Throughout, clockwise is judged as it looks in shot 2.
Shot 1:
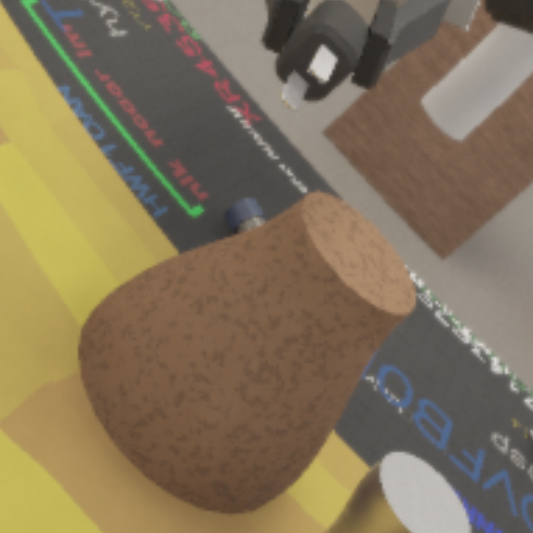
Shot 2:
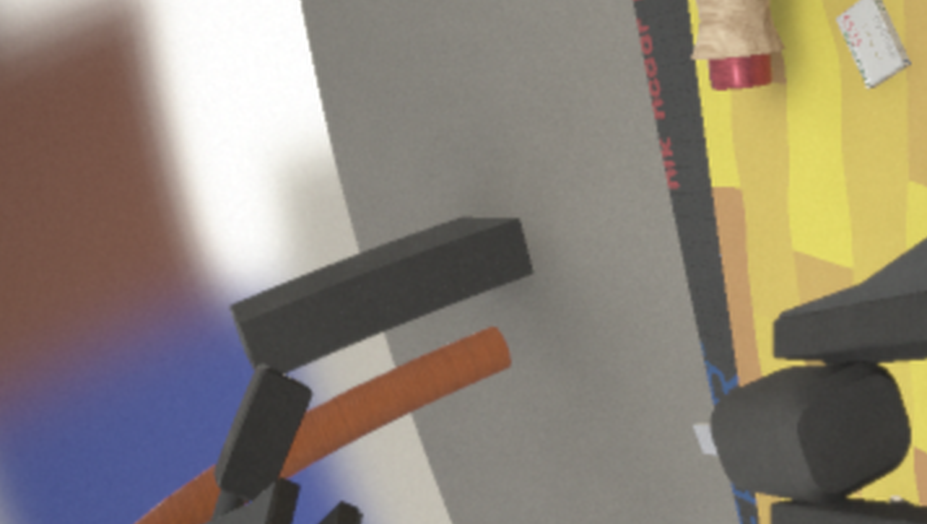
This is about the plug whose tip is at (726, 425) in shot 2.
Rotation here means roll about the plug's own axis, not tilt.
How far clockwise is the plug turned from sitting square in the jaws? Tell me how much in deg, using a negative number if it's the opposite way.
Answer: -24
